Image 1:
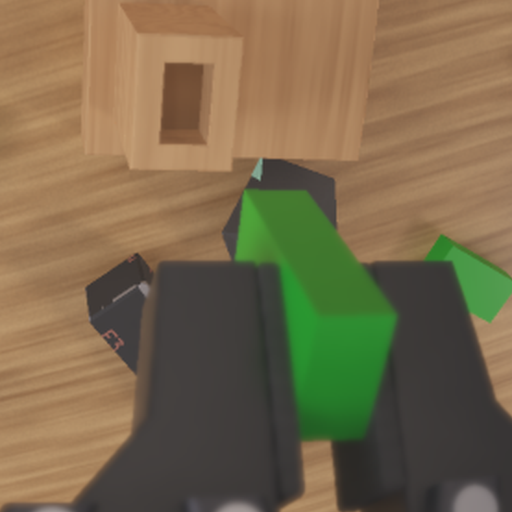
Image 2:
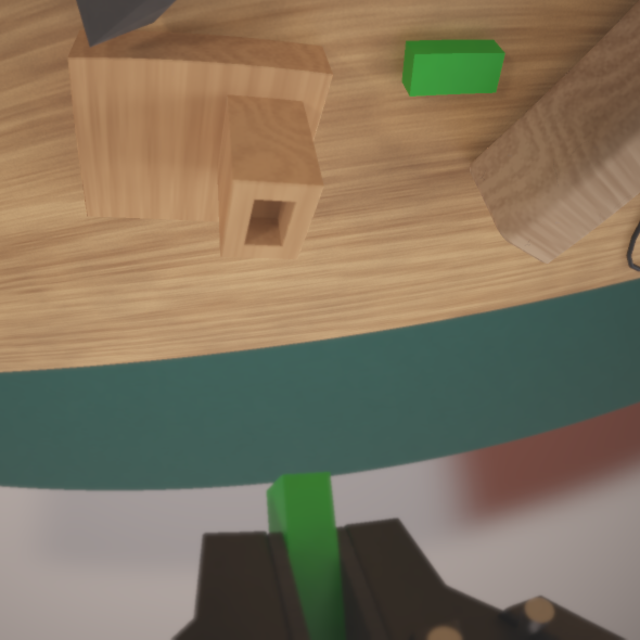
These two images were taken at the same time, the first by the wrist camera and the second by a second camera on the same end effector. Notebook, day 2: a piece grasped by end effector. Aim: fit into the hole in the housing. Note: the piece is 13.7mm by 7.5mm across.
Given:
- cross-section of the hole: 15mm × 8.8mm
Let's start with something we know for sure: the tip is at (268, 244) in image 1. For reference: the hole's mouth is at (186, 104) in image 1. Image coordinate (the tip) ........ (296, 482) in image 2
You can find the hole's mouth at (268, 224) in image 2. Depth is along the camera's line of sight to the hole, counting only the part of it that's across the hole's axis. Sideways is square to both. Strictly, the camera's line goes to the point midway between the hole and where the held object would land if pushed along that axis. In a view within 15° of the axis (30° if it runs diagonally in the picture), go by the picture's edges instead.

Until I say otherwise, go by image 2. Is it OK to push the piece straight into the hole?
Yes. It's lined up and straight, so slide it straight in.

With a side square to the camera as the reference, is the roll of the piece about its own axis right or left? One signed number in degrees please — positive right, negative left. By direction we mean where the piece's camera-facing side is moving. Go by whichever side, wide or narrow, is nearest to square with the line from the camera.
14.6
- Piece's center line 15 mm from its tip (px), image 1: (304, 310)
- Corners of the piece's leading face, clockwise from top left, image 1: (244, 189), (306, 190), (289, 295), (230, 295)
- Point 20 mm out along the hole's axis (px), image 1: (210, 142)
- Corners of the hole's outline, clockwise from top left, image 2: (254, 200), (295, 202), (281, 246), (244, 245)
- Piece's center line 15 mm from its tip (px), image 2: (303, 570)
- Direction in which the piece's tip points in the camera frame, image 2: [-0.04, -0.79, 0.62]
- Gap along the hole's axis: 55.2 mm
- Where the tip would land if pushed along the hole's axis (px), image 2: (269, 224)
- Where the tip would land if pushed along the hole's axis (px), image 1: (186, 104)
